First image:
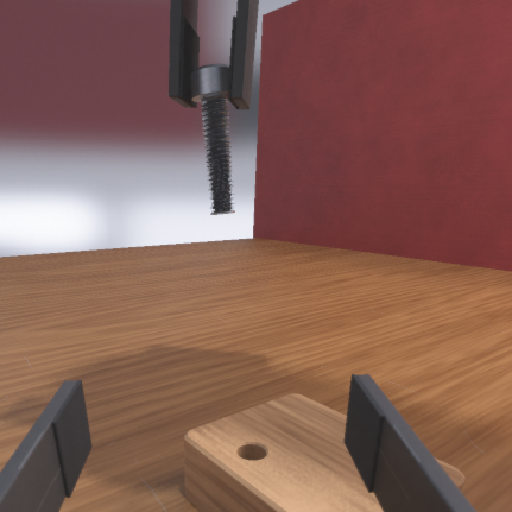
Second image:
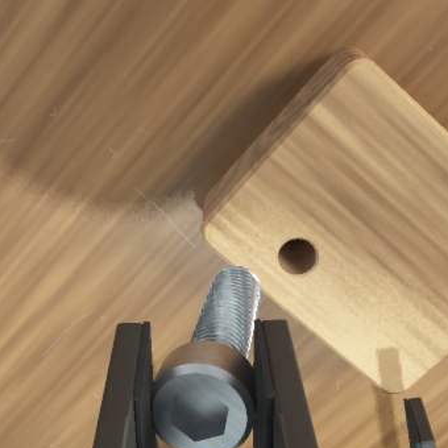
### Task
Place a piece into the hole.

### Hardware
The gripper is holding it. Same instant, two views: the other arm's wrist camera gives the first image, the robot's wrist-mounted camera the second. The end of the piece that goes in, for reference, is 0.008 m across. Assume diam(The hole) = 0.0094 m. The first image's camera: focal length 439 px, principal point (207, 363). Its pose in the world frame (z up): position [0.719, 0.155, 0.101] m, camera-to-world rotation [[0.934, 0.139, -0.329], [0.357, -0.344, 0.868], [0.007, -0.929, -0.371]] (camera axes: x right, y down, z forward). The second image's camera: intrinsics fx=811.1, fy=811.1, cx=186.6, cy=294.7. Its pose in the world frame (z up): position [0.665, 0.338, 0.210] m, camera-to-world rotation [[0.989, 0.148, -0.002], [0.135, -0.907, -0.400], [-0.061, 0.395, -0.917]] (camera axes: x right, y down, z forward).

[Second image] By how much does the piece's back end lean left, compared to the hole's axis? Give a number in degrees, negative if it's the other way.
6

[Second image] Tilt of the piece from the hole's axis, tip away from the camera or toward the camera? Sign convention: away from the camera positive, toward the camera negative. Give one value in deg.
1

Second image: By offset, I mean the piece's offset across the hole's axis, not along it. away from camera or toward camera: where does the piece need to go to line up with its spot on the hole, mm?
away from camera, 22.5 mm

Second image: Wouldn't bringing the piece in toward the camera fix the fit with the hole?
No
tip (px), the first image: (223, 213)
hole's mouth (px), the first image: (251, 450)
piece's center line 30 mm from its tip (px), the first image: (214, 102)
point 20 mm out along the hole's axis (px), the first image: (254, 393)
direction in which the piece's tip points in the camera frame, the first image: [0.10, 0.94, 0.34]
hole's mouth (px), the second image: (297, 257)
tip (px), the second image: (236, 288)
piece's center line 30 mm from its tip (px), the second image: (209, 381)
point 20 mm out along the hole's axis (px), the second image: (302, 289)
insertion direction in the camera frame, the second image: [0.06, -0.40, 0.92]
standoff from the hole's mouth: 69.5 mm
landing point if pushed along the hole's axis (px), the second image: (238, 173)
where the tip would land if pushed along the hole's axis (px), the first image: (219, 414)

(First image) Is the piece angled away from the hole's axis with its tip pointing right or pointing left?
right

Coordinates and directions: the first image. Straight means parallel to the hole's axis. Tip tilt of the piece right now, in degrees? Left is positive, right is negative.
-6°
